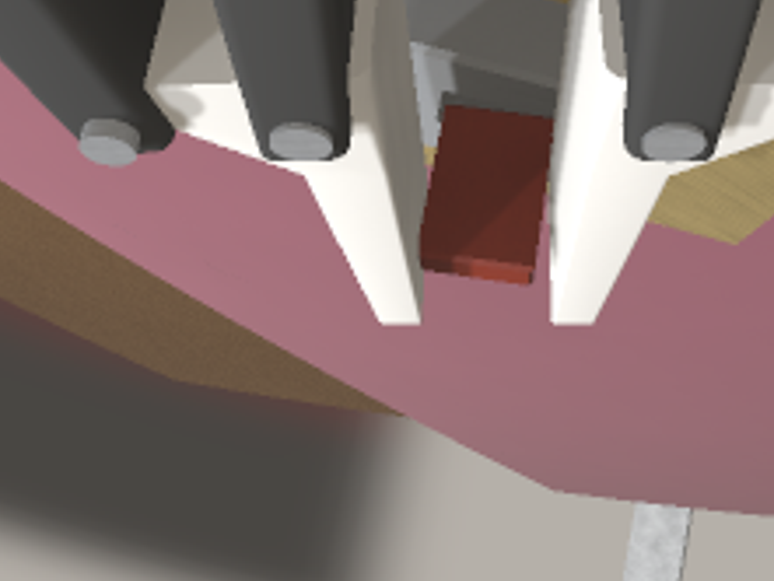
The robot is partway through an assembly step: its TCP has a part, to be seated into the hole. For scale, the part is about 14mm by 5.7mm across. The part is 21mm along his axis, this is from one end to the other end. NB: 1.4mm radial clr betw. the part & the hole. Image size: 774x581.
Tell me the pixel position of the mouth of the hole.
(500, 121)
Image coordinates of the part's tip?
(500, 119)
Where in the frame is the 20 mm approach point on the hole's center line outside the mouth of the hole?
(470, 258)
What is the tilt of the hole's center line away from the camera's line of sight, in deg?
60 degrees
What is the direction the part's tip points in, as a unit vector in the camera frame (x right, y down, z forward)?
[0.15, -0.92, 0.36]
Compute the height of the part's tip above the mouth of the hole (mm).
2.0 mm
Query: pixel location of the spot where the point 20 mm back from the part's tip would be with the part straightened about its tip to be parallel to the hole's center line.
(469, 262)
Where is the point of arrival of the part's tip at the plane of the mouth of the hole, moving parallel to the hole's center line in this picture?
(503, 106)
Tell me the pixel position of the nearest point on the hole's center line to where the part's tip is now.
(497, 134)
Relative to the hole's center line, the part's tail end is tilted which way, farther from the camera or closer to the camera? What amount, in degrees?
closer, 1 degree
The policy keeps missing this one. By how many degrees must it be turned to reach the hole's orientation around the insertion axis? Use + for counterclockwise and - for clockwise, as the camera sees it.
-10°
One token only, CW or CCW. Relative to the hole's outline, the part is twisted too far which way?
CCW
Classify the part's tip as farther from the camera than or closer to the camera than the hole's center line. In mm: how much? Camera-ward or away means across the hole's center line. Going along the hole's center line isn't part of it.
closer, 4.0 mm
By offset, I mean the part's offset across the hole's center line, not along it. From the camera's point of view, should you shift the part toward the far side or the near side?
The far side
